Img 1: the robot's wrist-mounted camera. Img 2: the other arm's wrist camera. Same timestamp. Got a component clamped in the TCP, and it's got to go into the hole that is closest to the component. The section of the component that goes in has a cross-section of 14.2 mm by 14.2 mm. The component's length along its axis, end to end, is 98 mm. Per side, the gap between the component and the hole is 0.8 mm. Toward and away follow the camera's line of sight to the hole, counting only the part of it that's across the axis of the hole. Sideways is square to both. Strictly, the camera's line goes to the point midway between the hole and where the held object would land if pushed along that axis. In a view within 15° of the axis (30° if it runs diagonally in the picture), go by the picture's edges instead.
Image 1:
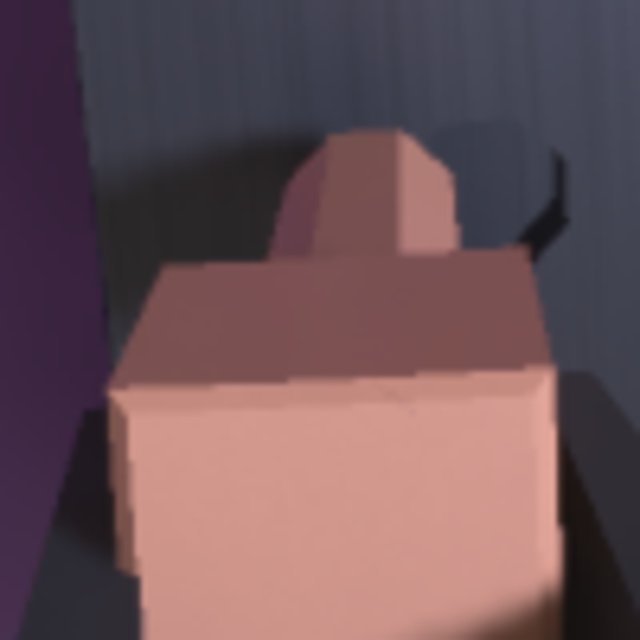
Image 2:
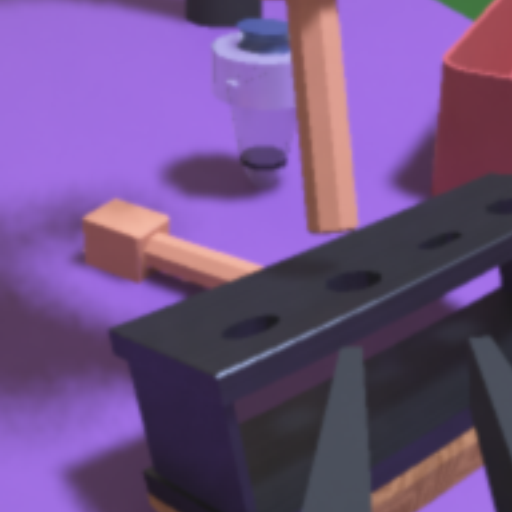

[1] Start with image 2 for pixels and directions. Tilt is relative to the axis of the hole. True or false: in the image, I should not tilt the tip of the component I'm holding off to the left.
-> True

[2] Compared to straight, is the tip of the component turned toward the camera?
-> Yes

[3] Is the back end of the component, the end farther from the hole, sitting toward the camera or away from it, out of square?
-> Away from it

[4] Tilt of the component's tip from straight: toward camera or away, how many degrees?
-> Toward, 10°

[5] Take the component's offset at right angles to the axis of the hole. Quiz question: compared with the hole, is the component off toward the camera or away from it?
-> Away from it

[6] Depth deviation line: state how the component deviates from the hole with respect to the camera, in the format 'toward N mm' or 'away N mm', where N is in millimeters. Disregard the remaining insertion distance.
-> away 11.6 mm

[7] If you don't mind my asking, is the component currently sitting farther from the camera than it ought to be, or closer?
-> farther

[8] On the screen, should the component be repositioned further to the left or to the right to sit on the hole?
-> It should be repositioned further to the right.
